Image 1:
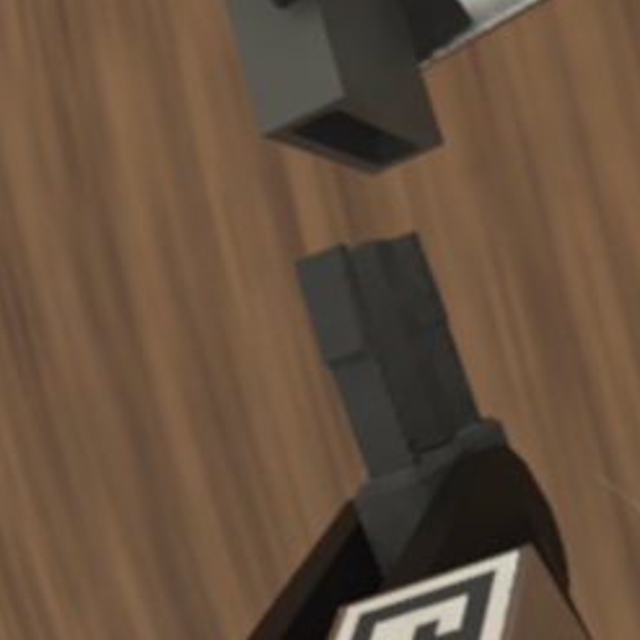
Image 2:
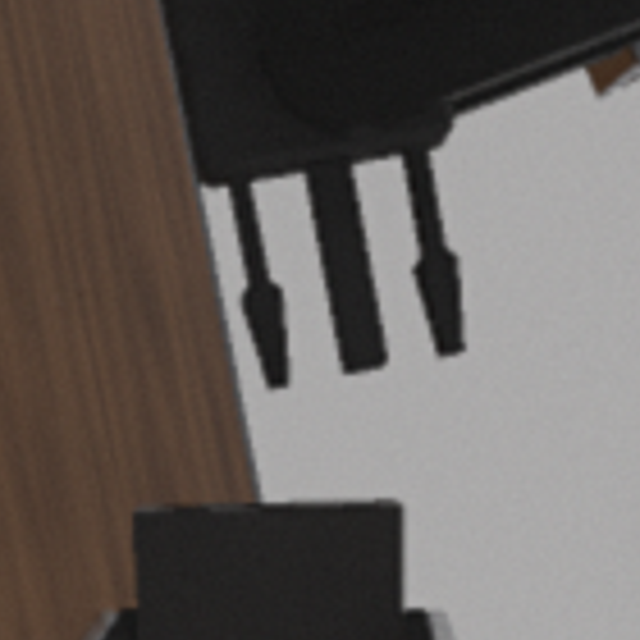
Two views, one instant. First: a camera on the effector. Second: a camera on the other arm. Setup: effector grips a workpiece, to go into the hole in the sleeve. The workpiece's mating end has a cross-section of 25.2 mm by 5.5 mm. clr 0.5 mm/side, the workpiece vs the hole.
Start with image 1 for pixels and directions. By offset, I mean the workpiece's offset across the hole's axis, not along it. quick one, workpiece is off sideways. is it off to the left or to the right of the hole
to the left
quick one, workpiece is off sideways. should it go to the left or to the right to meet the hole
to the right
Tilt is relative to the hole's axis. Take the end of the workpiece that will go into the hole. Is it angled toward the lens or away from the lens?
Toward the lens
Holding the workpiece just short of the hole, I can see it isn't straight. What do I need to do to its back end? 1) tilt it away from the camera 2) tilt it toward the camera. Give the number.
2
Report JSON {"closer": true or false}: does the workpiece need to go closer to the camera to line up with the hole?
{"closer": false}
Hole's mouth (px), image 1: (360, 140)
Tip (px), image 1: (359, 245)
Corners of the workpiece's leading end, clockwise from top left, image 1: (291, 262), (337, 244), (418, 230), (377, 246)
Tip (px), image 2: (365, 371)
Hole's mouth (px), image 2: (268, 505)
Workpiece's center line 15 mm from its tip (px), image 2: (340, 238)
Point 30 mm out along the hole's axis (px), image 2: (259, 237)
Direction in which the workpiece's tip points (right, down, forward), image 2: [0.19, 0.97, 0.13]
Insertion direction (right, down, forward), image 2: [0.02, 0.99, 0.17]
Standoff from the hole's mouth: 15.0 mm
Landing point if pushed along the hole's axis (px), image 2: (368, 502)
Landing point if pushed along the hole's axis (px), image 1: (321, 120)
